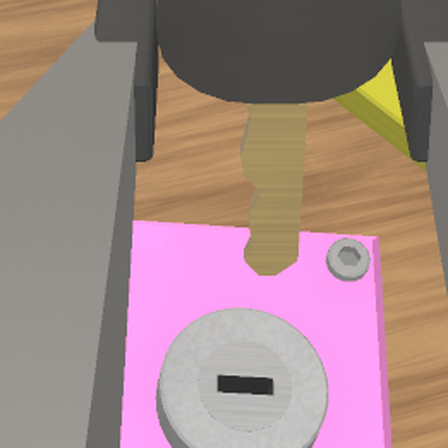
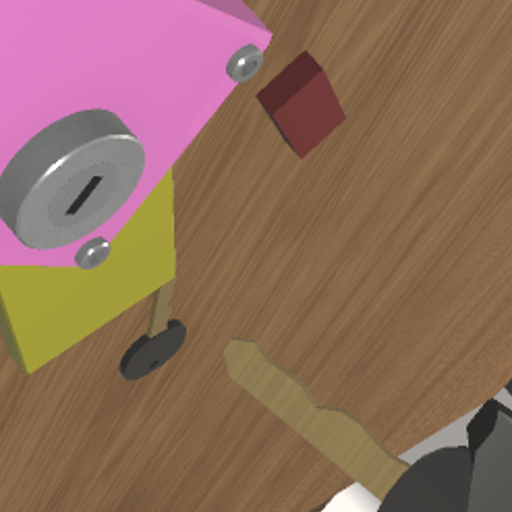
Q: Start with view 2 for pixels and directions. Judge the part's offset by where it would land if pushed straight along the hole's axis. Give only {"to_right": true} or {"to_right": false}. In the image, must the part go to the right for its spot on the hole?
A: {"to_right": false}
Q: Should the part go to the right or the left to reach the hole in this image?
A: The left
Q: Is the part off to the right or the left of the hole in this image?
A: The right
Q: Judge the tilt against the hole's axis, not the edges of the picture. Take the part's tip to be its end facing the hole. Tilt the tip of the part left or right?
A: Right
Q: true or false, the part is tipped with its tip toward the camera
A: true
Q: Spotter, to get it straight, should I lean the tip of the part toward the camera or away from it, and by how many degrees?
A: Away from the camera, 4°
